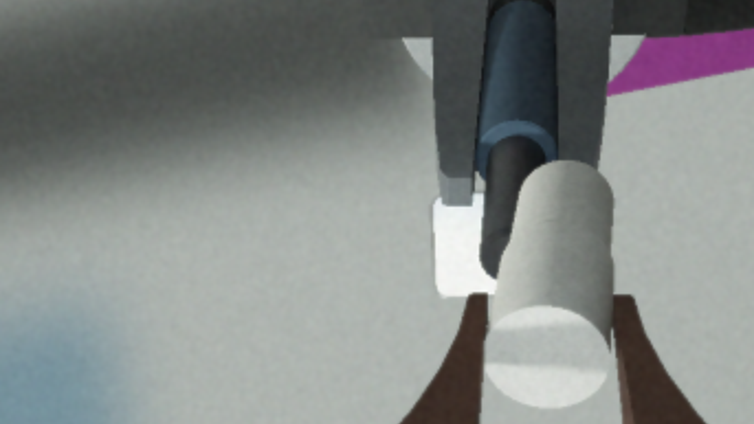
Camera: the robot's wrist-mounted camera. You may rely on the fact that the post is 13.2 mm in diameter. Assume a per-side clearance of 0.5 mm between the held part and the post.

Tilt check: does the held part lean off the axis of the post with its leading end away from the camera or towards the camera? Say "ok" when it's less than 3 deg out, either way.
ok

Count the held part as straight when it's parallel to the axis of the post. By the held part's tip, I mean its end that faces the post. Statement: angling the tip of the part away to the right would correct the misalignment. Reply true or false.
false

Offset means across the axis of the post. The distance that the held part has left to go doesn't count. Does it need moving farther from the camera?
Yes.

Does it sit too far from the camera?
No.
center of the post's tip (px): (512, 259)
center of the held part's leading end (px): (566, 202)
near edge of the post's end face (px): (512, 235)
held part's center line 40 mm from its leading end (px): (549, 326)
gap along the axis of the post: 0.8 mm
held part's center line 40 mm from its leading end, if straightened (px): (570, 327)
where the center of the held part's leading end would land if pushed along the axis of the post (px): (566, 199)
